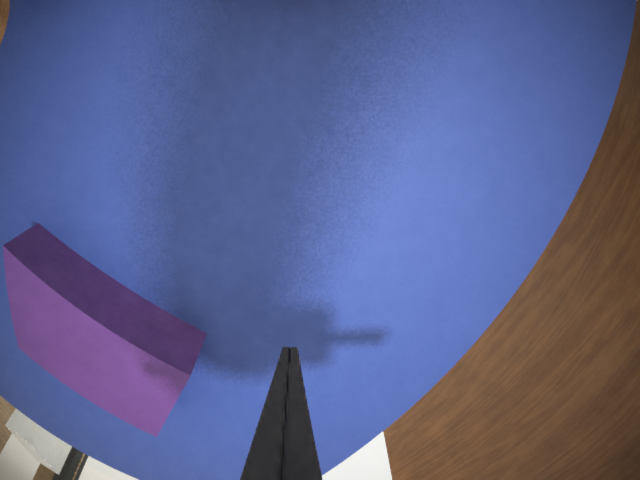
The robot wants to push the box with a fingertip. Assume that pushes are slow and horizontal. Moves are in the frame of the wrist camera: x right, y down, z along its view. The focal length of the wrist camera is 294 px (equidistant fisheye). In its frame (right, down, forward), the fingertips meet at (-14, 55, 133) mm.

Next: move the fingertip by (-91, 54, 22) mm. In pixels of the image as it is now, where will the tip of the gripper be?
(162, 403)

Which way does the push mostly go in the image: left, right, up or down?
left

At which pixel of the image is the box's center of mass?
(91, 345)

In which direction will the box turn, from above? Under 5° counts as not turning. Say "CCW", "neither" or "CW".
CW
